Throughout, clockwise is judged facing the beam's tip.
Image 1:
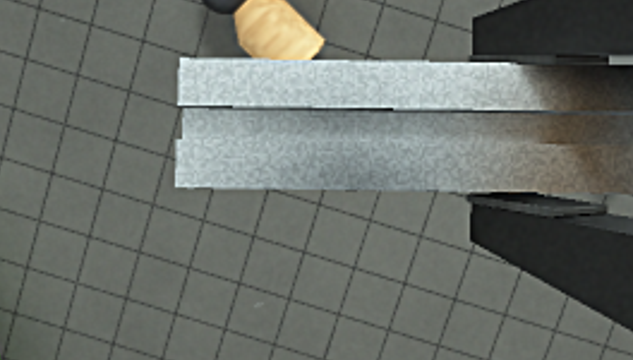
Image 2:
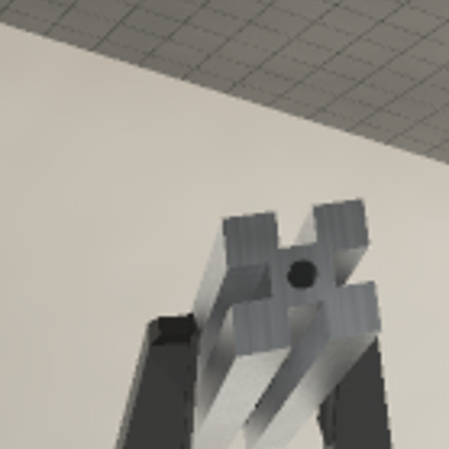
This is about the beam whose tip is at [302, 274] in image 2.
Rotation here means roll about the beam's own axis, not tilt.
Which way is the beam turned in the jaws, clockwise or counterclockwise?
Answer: counterclockwise
